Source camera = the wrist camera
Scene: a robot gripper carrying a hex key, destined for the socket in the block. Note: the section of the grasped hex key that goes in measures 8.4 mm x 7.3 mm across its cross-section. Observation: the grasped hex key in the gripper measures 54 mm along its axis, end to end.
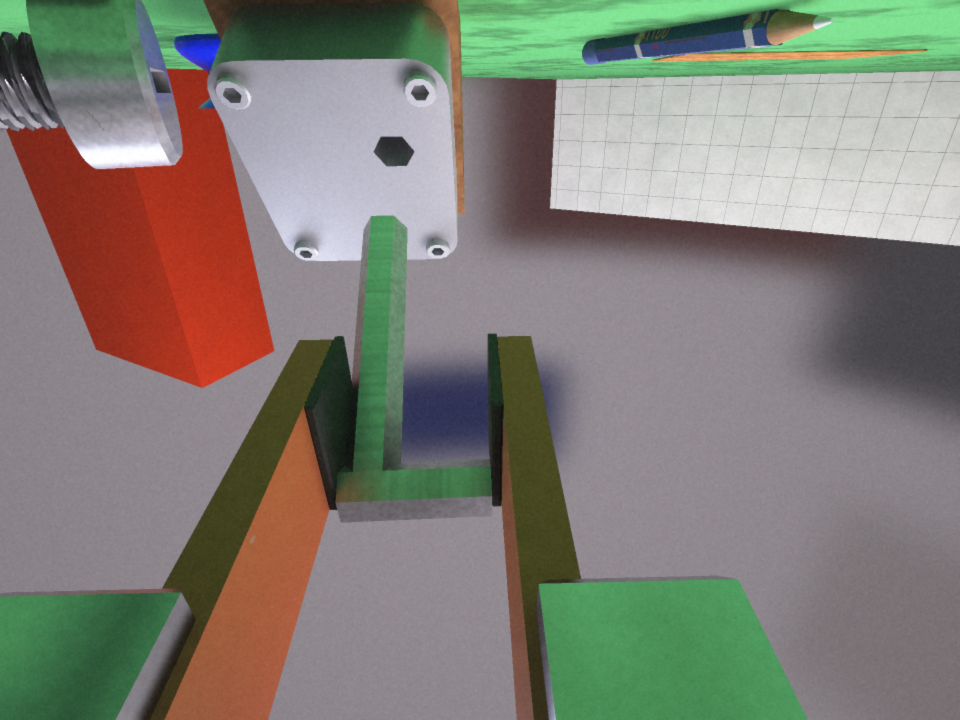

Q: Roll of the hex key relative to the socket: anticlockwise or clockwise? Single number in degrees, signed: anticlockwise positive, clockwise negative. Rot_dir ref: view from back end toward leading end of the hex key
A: 0
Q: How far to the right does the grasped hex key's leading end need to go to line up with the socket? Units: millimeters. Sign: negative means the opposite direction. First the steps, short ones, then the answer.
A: Leading end at (385,227), socket at (394,151)
Gap along the axis ≈ 25.5 mm
Pushed straight in, it lands at (393,136)
Its miss has a component of 2.0 px to the left
Scale that way ≈ 4.7 px/mm
Offset = 2.0 / 4.7 = 0.4 mm
Final answer: 0.4
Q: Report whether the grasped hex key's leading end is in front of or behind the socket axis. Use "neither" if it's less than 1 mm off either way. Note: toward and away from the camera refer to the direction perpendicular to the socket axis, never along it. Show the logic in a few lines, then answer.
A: Leading end at (385,227), socket at (394,151)
Gap along the axis ≈ 25.5 mm
Pushed straight in, it lands at (393,136)
Its miss has a component of 15.4 px toward the viewer
Scale that way ≈ 3.8 px/mm
Offset = 15.4 / 3.8 = 4.1 mm
Final answer: in front
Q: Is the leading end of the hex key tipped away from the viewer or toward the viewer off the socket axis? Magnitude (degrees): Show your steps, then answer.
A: If it were straight, the hex key would be seen about 48° from end-on
It's seen about 49° from end-on
Its back end leans 49 - 48 = 1° away from the viewer, so its leading end points toward the viewer
Final answer: toward, 1°
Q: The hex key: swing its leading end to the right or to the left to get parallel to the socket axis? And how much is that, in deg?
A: right, 1°
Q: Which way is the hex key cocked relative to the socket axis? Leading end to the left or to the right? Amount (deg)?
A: left, 1°
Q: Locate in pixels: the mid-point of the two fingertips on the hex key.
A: (420,384)
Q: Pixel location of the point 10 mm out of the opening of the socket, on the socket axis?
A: (391,184)
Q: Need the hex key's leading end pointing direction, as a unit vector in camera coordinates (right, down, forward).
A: [-0.04, -0.89, 0.45]
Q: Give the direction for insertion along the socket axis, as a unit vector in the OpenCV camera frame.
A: [-0.02, -0.88, 0.47]
